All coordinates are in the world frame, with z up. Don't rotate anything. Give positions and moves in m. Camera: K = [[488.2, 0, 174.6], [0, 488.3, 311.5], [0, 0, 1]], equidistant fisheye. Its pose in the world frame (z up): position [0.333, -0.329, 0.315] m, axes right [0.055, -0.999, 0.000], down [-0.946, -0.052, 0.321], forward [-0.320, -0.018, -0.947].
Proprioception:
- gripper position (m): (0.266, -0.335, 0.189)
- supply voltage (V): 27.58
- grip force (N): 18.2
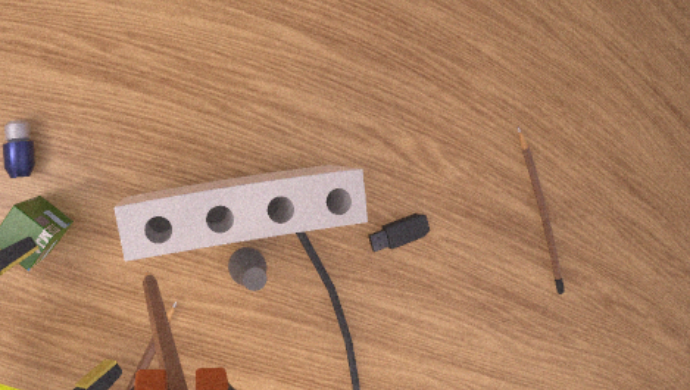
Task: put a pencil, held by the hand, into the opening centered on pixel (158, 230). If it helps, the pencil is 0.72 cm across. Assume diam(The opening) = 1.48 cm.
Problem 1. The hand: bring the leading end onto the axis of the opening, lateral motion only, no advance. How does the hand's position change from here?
(0.021, -0.005, 0.000)

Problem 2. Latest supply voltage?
27.58 V

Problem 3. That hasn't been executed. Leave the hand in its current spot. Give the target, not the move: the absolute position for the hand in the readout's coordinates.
(0.266, -0.335, 0.189)
